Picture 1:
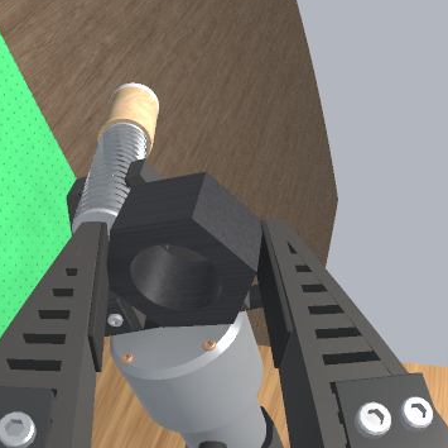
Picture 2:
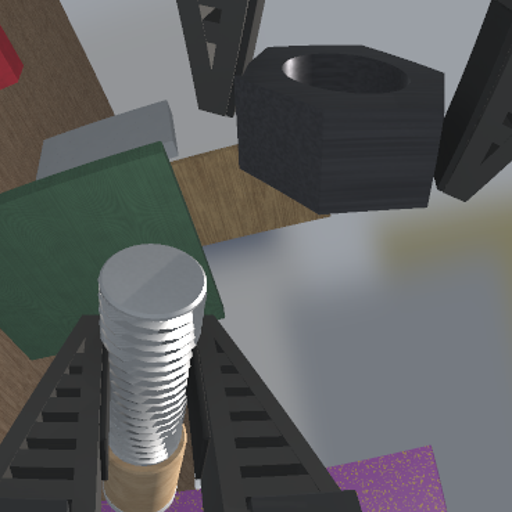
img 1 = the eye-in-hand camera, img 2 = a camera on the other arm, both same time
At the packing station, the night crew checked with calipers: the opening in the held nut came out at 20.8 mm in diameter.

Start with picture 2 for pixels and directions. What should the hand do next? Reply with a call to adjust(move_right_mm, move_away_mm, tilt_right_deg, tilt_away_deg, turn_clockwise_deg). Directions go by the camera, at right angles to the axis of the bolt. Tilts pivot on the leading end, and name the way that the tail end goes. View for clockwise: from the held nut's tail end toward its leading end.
adjust(-28.6, -18.3, 10, -1, 0)
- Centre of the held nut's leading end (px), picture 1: (190, 230)
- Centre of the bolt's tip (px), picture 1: (101, 234)
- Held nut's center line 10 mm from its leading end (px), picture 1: (182, 258)
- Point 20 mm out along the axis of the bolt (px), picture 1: (90, 281)
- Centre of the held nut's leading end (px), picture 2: (341, 162)
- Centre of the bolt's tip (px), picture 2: (153, 276)
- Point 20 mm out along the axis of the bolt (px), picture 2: (158, 180)
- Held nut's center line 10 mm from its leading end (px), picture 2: (344, 110)
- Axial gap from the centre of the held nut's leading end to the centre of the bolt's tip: 20.1 mm
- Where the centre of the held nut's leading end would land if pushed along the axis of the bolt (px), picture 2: (315, 247)
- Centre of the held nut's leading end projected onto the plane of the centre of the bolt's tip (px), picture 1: (191, 184)
